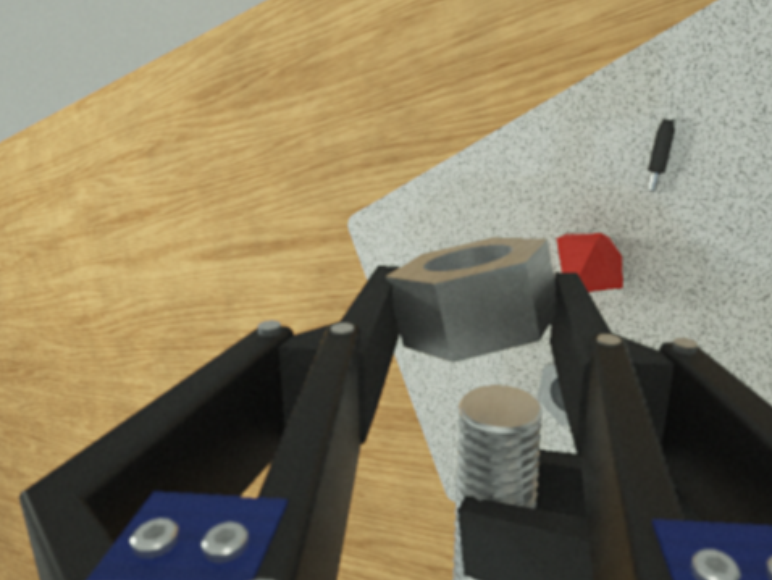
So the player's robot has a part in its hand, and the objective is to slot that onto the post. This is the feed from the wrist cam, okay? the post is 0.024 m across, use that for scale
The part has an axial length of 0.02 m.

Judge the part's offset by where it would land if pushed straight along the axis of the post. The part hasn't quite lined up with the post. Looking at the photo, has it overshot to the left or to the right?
It has overshot to the left.

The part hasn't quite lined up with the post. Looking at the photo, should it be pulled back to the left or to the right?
It should be pulled back to the right.

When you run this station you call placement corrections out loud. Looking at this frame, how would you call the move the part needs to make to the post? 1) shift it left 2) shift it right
2

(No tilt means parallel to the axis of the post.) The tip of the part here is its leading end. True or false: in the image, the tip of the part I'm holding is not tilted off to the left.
True

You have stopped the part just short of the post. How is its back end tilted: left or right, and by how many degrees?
Left, 13°

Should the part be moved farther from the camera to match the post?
No

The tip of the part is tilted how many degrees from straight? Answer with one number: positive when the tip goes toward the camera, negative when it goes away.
+5°
